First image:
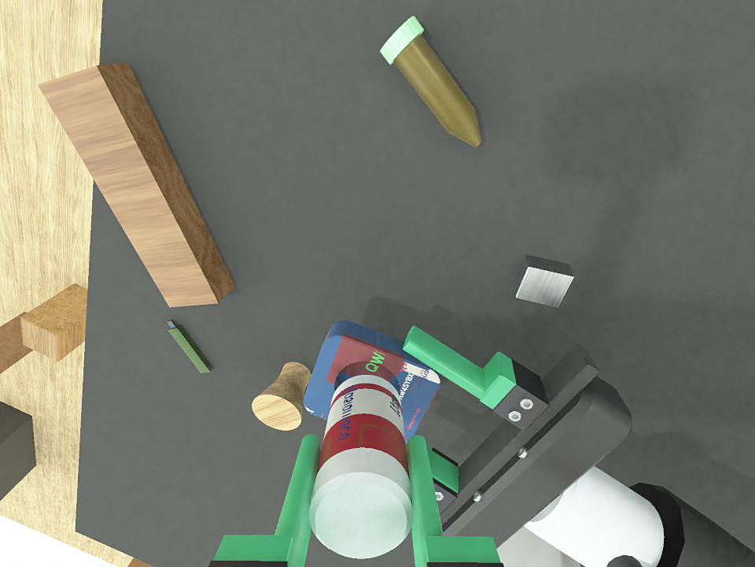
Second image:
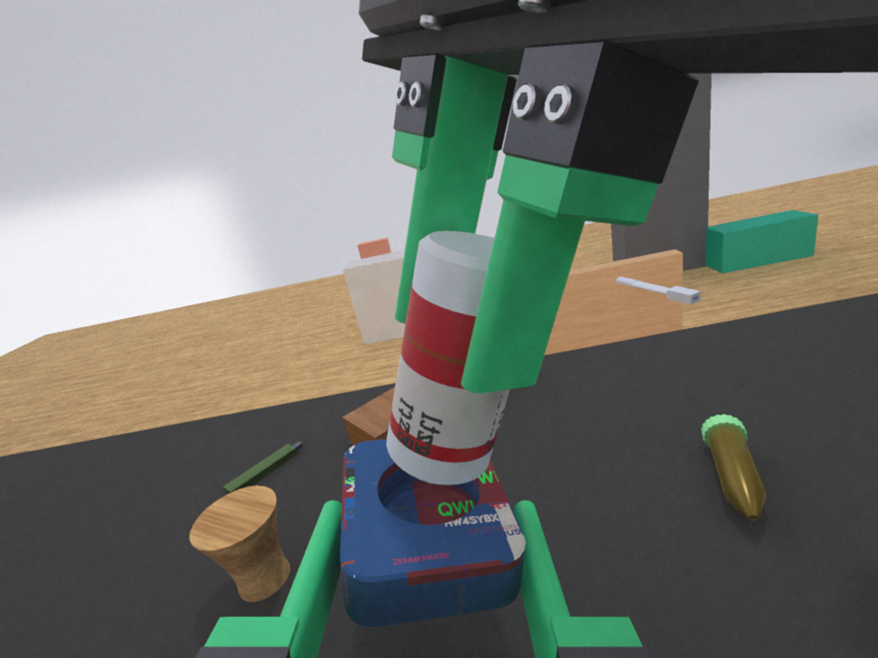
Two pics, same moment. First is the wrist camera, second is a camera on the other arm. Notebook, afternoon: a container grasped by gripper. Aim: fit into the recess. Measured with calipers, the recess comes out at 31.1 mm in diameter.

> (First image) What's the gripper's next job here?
Tilt the container's tail end 5° left and 8° to the far side, pivoting on its leading end. Move the container 1.1 mm left and 1.9 mm to the far side. Then push it straight in.
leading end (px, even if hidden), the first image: [366, 404]
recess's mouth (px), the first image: [367, 390]
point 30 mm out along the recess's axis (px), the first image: [356, 436]
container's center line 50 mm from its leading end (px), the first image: [362, 491]
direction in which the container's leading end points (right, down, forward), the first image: [0.00, -0.25, 0.97]
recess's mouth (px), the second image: [429, 485]
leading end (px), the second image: [437, 452]
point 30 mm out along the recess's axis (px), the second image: [430, 397]
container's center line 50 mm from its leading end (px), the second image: [473, 290]
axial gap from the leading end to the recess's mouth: 12.2 mm
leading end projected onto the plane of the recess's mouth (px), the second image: [436, 486]
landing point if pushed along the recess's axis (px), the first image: [370, 387]
